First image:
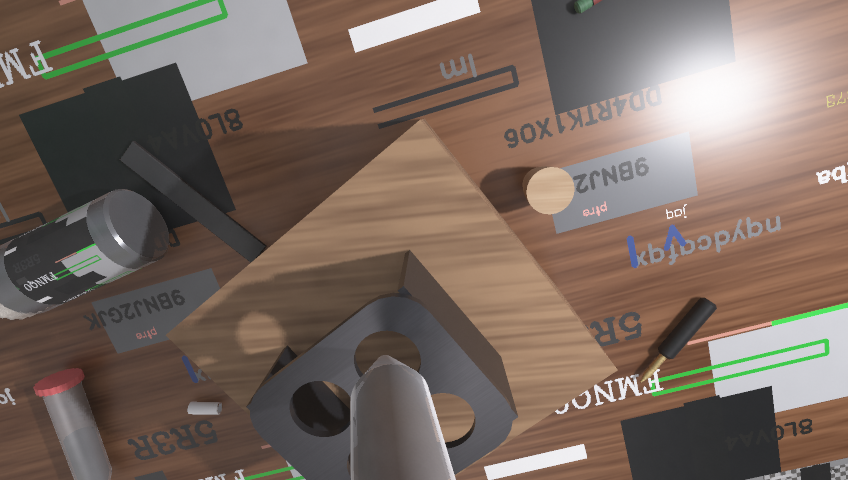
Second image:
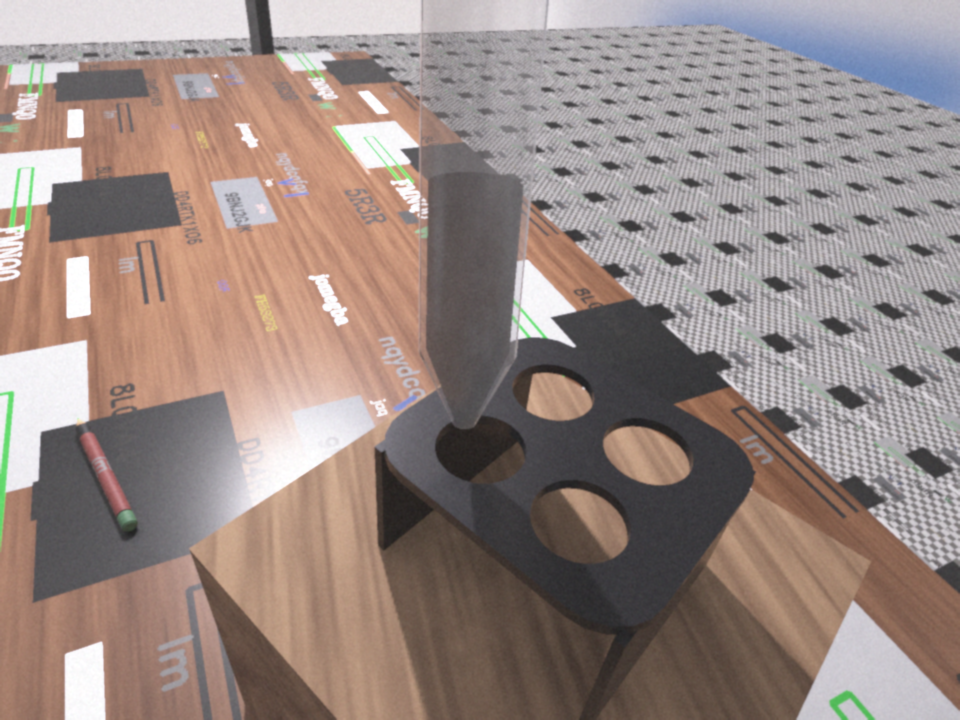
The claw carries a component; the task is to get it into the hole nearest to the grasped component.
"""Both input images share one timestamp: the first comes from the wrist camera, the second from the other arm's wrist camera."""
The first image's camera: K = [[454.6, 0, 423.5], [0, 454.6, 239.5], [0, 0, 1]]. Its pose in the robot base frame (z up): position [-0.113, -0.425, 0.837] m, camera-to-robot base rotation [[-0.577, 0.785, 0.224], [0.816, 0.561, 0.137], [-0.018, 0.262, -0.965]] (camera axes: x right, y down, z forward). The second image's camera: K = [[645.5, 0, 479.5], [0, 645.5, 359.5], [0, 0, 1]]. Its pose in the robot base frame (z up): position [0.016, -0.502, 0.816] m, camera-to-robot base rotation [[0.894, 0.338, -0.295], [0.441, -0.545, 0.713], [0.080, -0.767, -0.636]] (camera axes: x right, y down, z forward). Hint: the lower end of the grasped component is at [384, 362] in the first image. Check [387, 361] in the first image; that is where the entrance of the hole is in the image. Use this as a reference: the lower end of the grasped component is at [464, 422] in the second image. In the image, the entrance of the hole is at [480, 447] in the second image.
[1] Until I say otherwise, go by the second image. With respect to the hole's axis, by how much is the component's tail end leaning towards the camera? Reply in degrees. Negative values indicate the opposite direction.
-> -10
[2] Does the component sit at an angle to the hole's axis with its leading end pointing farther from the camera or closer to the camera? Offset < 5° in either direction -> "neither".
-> Closer
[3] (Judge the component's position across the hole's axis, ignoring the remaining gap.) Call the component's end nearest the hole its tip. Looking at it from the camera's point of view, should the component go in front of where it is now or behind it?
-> behind
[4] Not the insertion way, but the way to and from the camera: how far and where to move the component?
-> 1 mm farther from the camera
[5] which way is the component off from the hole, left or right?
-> left
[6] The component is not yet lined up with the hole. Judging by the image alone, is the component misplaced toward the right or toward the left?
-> Toward the left
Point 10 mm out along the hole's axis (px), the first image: [384, 375]
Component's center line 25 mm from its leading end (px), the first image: [391, 405]
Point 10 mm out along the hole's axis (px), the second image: [483, 422]
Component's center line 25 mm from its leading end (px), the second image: [468, 340]
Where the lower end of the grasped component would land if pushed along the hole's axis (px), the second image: [461, 448]
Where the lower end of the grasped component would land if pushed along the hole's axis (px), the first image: [387, 348]
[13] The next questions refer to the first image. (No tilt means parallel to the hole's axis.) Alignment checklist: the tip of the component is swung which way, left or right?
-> left
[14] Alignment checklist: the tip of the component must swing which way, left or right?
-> right
